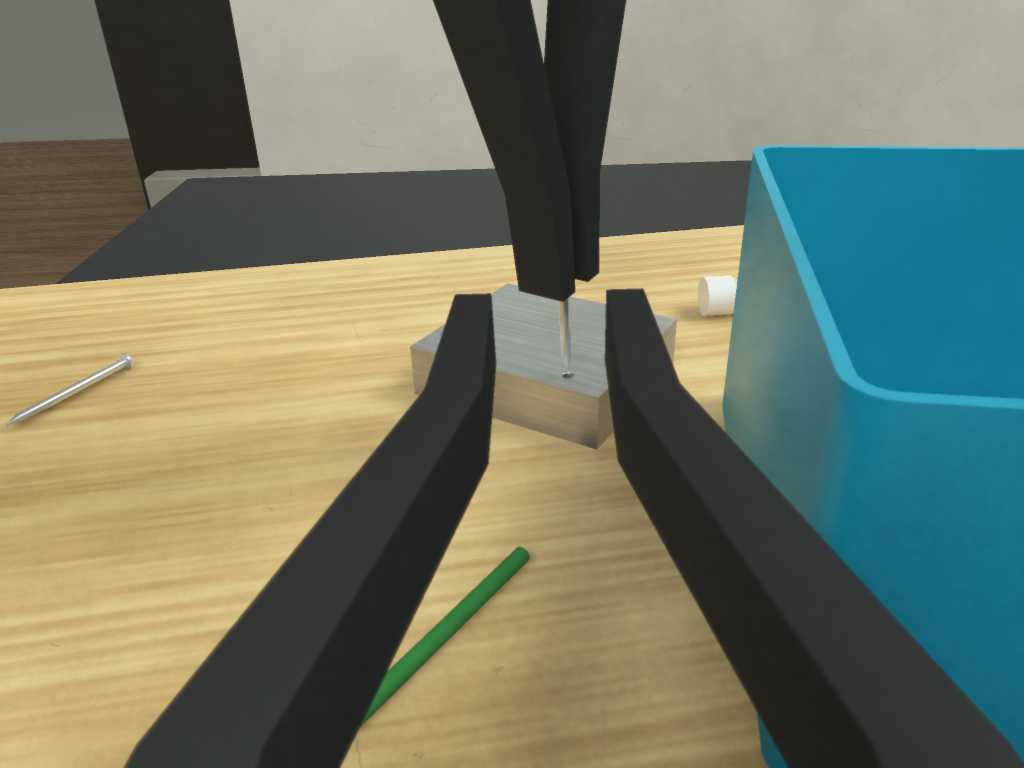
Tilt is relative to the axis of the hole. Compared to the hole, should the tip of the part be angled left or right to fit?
Left.
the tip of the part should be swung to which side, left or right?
left
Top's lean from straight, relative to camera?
5° toward the camera.
